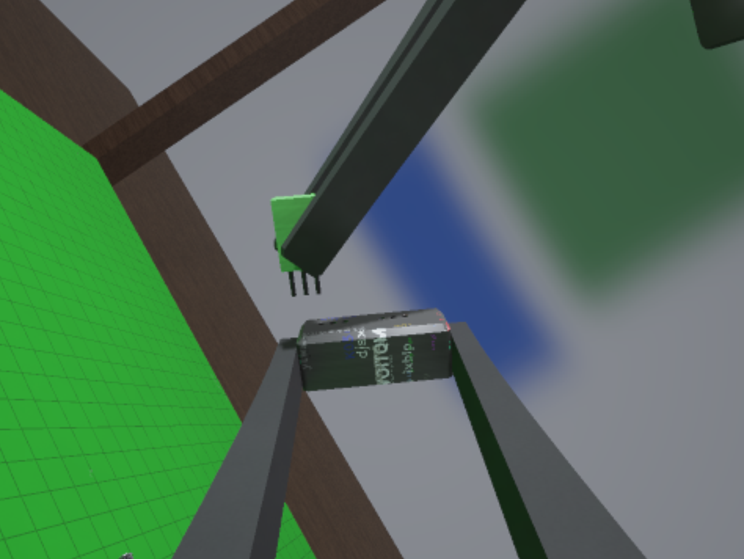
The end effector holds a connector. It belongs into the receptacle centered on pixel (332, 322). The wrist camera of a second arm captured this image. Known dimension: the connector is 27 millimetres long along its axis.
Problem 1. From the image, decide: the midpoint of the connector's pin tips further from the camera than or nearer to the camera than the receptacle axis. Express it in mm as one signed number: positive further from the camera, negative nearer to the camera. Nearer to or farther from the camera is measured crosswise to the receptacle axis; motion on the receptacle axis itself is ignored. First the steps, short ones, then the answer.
Leading end at [306, 294], receptacle at [332, 322]
Gap along the axis ≈ 10.0 mm
Pushed straight in, it lands at [311, 328]
Its miss has a component of 3.1 px nearer to the camera
Scale that way ≈ 1.03 px/mm
Offset = 3.1 / 1.03 = 3.0 mm
Answer: -3.0
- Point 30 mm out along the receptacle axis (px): [320, 219]
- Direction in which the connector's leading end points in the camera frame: [0.09, 0.94, 0.34]
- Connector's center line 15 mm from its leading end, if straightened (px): [299, 241]
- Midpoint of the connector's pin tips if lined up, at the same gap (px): [328, 289]
